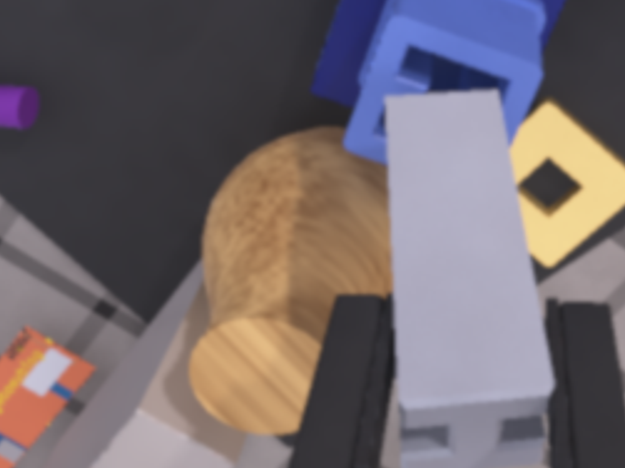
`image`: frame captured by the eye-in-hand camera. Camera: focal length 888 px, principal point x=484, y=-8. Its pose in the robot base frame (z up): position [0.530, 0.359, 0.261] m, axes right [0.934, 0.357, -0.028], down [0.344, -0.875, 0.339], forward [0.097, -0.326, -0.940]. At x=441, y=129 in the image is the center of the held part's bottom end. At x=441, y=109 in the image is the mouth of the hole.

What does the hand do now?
Swing the held part's rear end 10.9° left and 15.9° toward the camera, pivoting on its tip. Turn it 19.7° clockwise, as seen from its rear end. Shift the held part 1 mm left. Then push it straight in.
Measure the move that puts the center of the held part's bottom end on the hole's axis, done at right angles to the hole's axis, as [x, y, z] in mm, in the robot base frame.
[-0.7, -0.2, 0.0]
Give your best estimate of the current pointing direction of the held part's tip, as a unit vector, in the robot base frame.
[-0.24, 0.22, -0.94]
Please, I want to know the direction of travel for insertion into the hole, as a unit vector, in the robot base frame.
[0.00, 0.00, -1.00]
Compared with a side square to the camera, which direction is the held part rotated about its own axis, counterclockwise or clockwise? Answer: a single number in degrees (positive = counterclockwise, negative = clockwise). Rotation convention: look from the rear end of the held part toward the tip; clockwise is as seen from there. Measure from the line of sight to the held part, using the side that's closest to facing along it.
-4.8
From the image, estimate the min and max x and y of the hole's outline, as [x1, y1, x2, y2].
[377, 46, 505, 169]
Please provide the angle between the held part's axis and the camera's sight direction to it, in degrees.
45.9
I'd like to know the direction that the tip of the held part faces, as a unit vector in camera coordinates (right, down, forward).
[-0.12, -0.60, 0.79]
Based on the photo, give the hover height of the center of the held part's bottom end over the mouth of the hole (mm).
10
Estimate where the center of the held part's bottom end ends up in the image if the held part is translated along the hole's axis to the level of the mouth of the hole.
x=444, y=109
